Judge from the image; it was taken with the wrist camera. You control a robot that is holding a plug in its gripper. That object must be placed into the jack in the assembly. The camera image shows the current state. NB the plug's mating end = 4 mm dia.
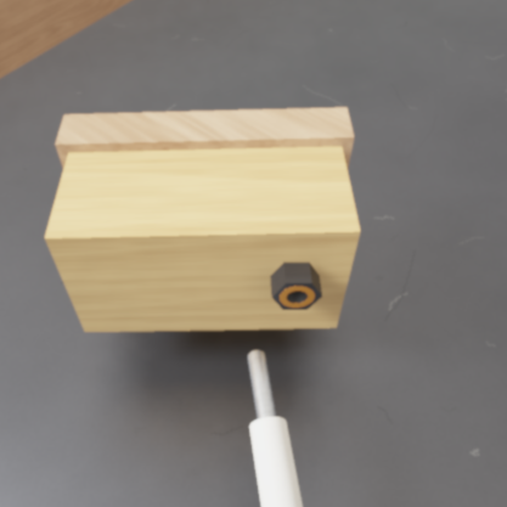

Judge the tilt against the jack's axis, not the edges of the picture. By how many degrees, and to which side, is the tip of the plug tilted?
6° to the left
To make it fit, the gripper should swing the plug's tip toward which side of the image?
Right
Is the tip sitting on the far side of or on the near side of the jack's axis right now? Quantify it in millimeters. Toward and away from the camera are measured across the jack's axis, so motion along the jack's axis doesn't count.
13.9 mm to the far side
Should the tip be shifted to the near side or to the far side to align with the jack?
Near side
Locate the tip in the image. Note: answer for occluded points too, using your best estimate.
[255, 353]
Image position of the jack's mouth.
[297, 297]
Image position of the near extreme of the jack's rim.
[296, 290]
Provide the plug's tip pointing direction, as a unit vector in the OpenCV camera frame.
[-0.11, -0.79, 0.61]
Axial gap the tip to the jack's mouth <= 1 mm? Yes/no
No
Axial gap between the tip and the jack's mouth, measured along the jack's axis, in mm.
5.3 mm
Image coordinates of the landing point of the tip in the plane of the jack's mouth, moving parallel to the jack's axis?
[255, 334]
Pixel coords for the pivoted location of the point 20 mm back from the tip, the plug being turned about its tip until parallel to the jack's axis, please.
[259, 434]
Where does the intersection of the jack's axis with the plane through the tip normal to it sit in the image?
[299, 316]
